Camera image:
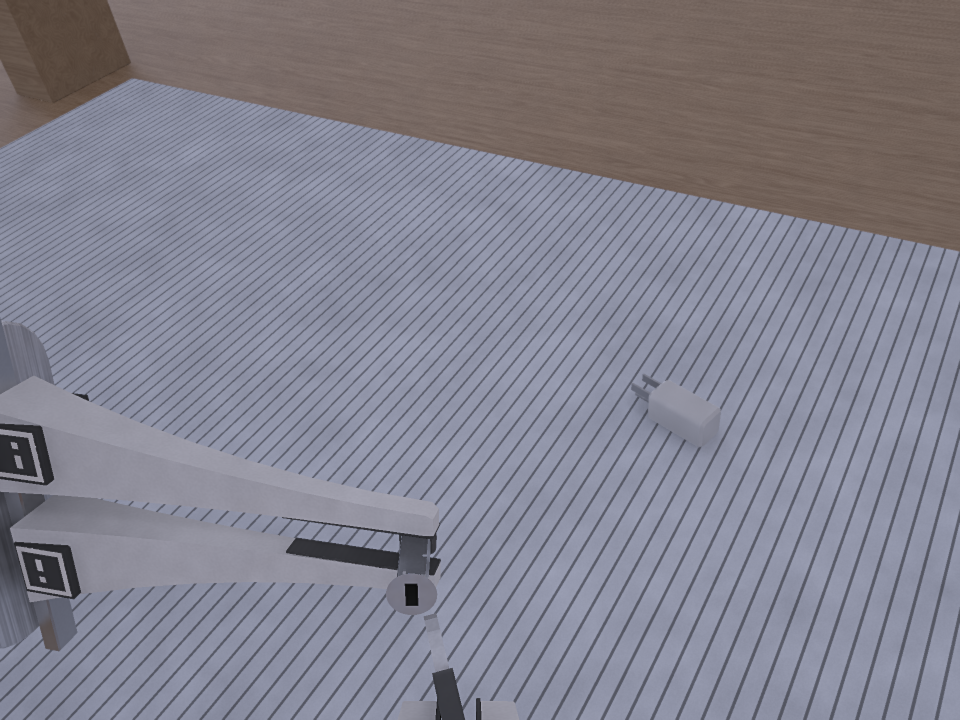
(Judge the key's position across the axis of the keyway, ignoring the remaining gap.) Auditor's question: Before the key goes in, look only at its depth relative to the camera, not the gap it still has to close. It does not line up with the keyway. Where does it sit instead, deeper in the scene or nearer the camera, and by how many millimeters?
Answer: Nearer the camera, 11.7 mm
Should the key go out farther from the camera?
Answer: Yes
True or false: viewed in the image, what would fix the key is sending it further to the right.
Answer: False
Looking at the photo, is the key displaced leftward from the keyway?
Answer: No
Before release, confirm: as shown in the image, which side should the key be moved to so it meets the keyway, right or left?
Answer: Left
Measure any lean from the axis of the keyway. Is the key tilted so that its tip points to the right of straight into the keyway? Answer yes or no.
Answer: no
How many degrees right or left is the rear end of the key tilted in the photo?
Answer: 11° right.
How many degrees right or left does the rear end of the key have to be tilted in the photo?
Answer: 11° left.
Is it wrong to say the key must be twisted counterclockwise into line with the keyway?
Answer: Yes
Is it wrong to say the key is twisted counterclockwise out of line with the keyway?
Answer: No
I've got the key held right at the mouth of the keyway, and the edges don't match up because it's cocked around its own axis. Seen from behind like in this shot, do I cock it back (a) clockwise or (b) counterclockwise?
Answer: a
